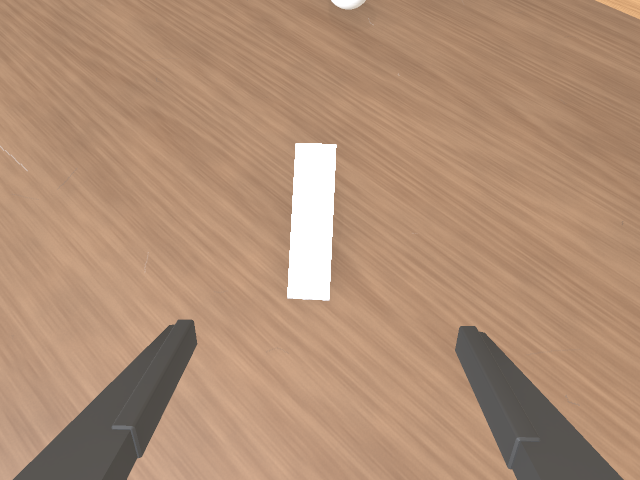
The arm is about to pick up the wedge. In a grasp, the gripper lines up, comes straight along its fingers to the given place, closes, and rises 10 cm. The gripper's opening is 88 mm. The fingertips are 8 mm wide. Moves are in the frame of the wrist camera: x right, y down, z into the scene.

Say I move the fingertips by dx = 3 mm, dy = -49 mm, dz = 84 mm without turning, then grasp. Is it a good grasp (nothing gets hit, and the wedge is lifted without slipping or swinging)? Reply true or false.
true

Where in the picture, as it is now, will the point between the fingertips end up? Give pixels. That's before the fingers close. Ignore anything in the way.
(328, 210)

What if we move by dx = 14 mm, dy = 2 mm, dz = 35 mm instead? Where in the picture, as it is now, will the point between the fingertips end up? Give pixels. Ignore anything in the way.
(356, 320)

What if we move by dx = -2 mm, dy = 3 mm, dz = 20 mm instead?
(319, 328)
